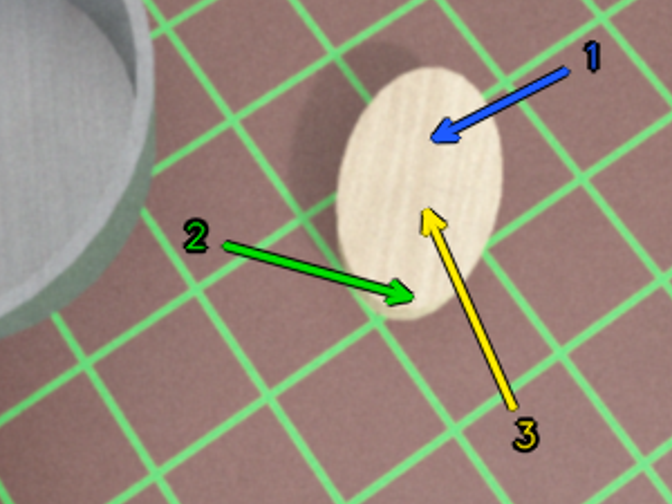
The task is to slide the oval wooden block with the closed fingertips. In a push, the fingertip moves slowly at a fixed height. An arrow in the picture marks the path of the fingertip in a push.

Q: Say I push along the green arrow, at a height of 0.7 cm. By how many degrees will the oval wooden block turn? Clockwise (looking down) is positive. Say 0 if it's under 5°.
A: -51
